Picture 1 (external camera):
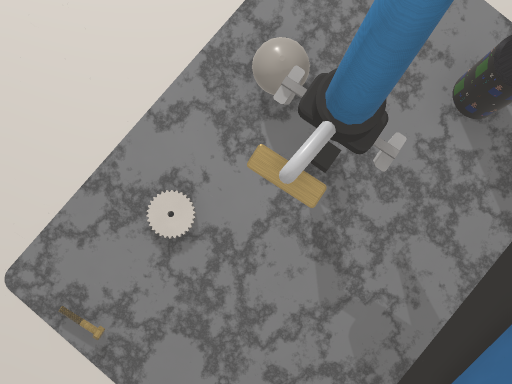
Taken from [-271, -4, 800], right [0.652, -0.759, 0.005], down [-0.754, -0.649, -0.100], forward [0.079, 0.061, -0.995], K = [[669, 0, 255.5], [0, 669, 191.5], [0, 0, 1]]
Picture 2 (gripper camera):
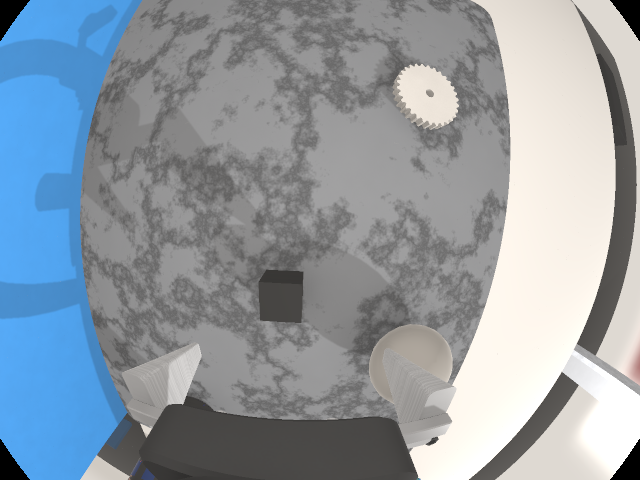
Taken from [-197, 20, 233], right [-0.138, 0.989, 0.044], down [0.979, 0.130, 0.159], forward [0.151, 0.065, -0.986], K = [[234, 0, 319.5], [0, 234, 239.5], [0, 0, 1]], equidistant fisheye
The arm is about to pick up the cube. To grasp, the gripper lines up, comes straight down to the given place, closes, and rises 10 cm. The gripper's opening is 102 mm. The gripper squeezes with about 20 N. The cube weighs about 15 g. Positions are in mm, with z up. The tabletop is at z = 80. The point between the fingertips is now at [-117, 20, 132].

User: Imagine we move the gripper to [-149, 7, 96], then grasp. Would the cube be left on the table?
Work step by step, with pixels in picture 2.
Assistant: Open fingertips: [202, 275] and [359, 279]
Their height above the table: 16 mm
Way in: clear.
The fingers overlap it by 10 mm from their tips.
Width at the pads: 25 mm
Once gripped, the pads press on it head-on.
Weight: about 15 g
Center of mass: [282, 295], 11 mm horizontally from the middle of where it's gripped
The pads can hold that.
Answer: No

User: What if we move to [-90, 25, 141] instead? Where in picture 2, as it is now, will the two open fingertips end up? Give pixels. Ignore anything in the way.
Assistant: [207, 394] and [383, 399]

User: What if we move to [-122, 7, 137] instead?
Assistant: [176, 343] and [366, 354]
